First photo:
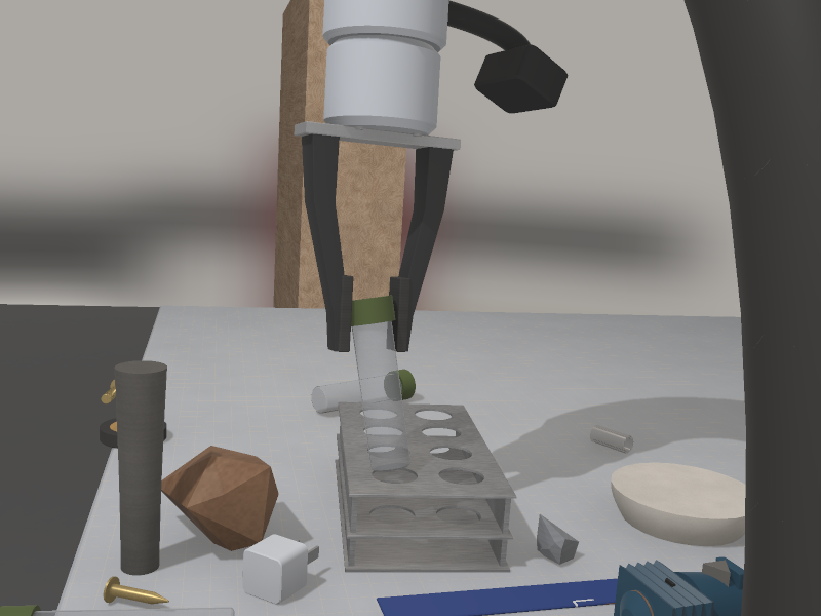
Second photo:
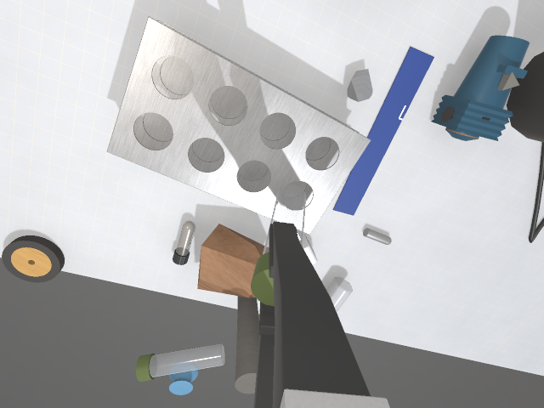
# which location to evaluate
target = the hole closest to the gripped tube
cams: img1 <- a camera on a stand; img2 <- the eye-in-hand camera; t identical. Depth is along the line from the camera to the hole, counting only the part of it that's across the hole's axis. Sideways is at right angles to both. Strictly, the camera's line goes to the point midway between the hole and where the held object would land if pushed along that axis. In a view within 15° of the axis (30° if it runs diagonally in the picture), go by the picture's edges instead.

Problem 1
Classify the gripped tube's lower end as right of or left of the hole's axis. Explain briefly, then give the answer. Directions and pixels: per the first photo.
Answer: Tip at (391, 467), hole at (394, 474)
Gap along the axis ≈ 2.6 mm
Pushed straight in, it lands at (390, 471)
Its miss has a component of 4.1 px left
Scale that way ≈ 1.79 px/mm
Offset = 4.1 / 1.79 = 2.3 mm
So: left

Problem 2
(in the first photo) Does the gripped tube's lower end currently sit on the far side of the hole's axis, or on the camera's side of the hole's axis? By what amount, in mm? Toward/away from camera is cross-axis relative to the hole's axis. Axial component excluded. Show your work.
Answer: The first photo: tip at (391, 467), hole at (394, 474)
The second photo: tip at (291, 196), hole at (297, 196)
Let g be the gap along the axis, d the offset away from the first photo's camera, and s the offset to the right in the first photo
s ≈ -2.3 mm
In the first photo it looks 4.1 mm out along the axis: 0.93 g + 0.36 d = 4.1
In the second photo it looks -1.2 mm out along the axis: 0.46 g - 0.75 d - 0.48 s = -1.2
Solving: g = 2.6 mm, d = 4.7 mm
So: 4.7 mm to the far side

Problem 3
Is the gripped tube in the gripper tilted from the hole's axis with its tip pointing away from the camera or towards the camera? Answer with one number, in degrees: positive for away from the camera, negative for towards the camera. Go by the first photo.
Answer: -9

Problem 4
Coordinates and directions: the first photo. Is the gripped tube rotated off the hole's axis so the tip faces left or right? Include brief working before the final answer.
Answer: Tip at (391, 467)
50 mm back along its center line: (379, 378)
If it were straight, that would be at (396, 380)
The difference has a component of 17.4 px left
At about 1.81 px/mm, that's 17.4 / 1.81 = 9.6 mm
Its tail end leans asin(9.6 / 50) = 11° that way, so its tip points right
So: right
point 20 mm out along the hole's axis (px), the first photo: (396, 440)
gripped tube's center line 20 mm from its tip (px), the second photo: (289, 210)
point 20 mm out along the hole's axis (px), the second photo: (302, 207)
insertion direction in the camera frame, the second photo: [-0.11, -0.45, 0.89]
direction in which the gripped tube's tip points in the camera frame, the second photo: [0.13, -0.51, 0.85]
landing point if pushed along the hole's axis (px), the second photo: (291, 195)
